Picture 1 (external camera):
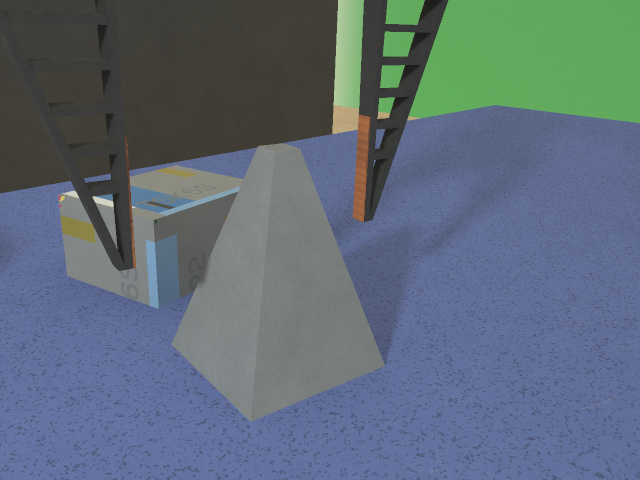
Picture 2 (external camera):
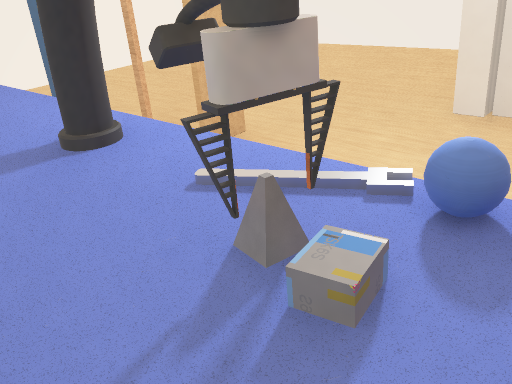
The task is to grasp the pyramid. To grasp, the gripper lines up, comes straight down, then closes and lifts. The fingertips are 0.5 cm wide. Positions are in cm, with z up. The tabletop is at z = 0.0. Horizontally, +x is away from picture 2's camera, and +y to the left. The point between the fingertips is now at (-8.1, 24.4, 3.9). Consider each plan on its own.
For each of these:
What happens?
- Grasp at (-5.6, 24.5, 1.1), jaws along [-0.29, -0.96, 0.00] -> A finger catches its edge, and pushes it aside.
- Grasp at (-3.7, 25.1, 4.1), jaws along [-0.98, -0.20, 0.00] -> A finger hits the pyramid on the way in.
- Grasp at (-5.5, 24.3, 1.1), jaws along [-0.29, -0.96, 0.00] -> It slips out as the fingers close.
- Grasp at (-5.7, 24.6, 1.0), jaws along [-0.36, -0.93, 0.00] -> It slips out as the fingers close.
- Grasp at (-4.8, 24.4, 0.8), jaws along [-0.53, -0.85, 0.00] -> The fingers miss it, and close on air.
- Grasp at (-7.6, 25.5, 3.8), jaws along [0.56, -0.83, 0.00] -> It's held firmly, and lifts cleanly.
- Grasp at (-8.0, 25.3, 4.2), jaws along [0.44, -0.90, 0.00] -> It's held firmly, and lifts cleanly.
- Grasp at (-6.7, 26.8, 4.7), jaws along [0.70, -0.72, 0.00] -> The fingers miss it, and close on air.
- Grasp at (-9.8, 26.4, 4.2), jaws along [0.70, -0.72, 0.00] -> It's held firmly, and lifts cleanly.
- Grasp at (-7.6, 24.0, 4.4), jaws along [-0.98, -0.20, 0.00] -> It slips out as the fingers close.
